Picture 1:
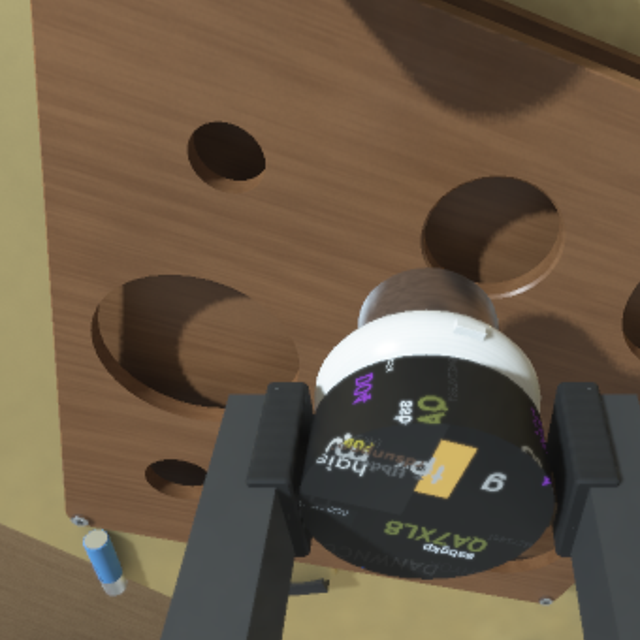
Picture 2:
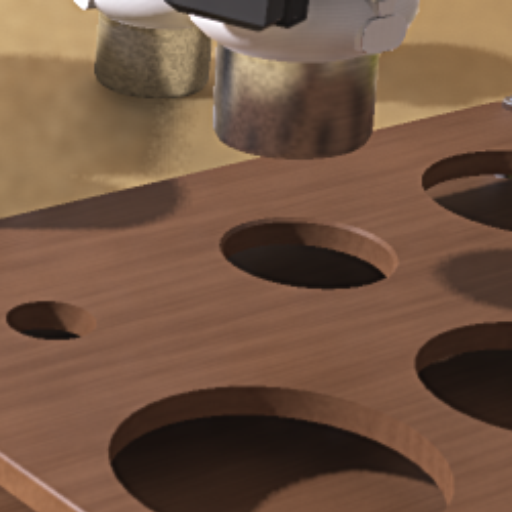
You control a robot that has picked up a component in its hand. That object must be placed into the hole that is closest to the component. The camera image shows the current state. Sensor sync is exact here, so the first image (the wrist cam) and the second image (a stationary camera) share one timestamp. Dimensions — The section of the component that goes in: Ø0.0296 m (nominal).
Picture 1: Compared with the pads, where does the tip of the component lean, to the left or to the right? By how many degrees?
0 degrees

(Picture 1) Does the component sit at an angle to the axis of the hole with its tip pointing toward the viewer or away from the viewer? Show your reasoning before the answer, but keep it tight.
If it were straight, the component would be seen about 41° from end-on
It's seen about 37° from end-on
Its rear end leans 41 - 37 = 4° toward the viewer, so its tip points away from the viewer
Answer: Away

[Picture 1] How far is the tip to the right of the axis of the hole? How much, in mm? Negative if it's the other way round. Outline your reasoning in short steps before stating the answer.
Tip at [428, 323], hole at [492, 242]
Gap along the axis ≈ 29.2 mm
Pushed straight in, it lands at [428, 244]
Its miss has a component of 64.1 px to the left
Scale that way ≈ 4.11 px/mm
Offset = 64.1 / 4.11 = 15.6 mm
Answer: -15.6
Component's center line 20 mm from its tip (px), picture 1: [427, 387]
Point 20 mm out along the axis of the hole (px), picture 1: [498, 294]
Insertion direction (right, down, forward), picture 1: [0.00, -0.73, 0.68]
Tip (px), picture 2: [291, 134]
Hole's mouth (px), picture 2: [308, 252]
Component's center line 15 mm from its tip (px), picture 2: [297, 55]
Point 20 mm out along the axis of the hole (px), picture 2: [321, 156]
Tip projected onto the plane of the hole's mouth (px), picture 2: [273, 277]
